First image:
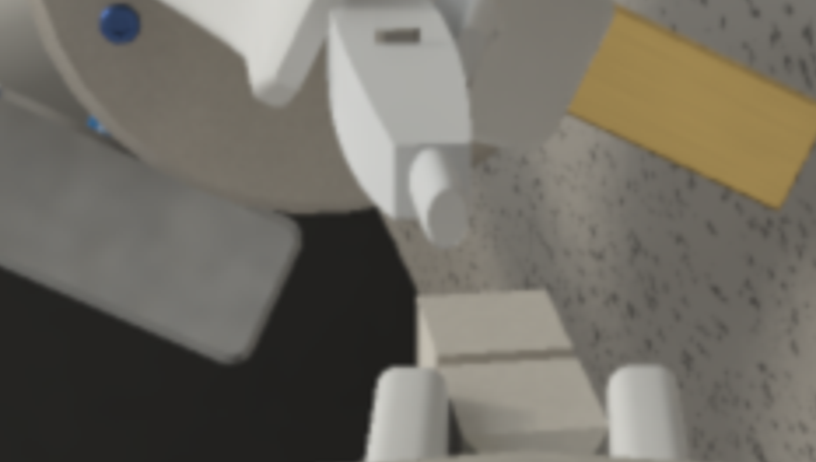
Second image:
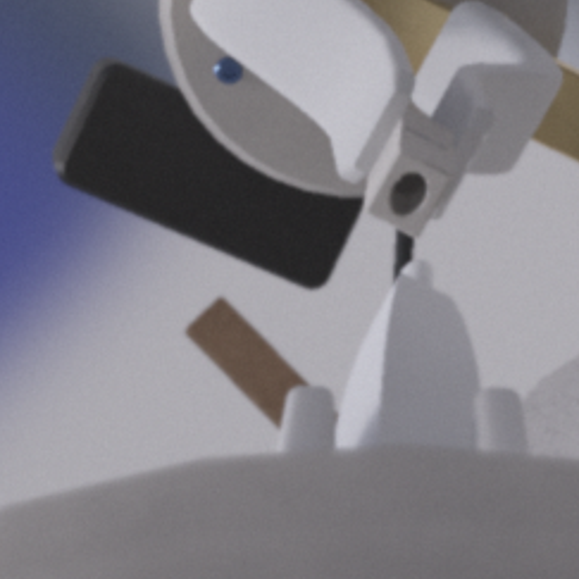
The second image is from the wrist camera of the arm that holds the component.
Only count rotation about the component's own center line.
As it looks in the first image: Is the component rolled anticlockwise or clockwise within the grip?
anticlockwise
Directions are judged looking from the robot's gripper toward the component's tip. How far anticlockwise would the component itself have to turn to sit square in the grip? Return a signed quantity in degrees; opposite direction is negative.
+27
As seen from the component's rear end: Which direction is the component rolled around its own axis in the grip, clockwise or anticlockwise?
clockwise
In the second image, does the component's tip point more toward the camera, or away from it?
away
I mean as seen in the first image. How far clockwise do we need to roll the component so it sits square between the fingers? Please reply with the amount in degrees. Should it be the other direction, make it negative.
+27
